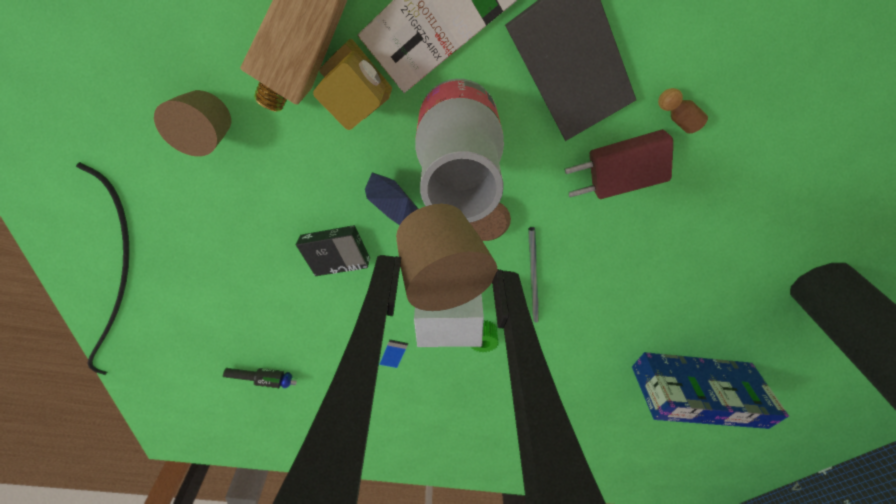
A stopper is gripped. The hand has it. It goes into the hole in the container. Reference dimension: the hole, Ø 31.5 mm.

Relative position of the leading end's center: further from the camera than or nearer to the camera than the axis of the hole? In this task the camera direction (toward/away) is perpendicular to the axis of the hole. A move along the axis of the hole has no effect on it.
nearer
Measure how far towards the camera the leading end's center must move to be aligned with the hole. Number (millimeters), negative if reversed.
-4
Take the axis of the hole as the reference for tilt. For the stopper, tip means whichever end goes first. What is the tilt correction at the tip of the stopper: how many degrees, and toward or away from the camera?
10° away from the camera
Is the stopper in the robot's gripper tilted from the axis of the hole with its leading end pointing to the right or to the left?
left
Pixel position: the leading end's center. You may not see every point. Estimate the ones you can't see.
(431, 231)
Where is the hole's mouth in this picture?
(461, 190)
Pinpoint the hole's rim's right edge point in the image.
(496, 190)
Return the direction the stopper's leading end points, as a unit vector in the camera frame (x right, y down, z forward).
[-0.31, -0.74, 0.60]
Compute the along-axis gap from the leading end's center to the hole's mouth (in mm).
35 mm
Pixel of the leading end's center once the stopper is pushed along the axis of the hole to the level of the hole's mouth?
(434, 183)
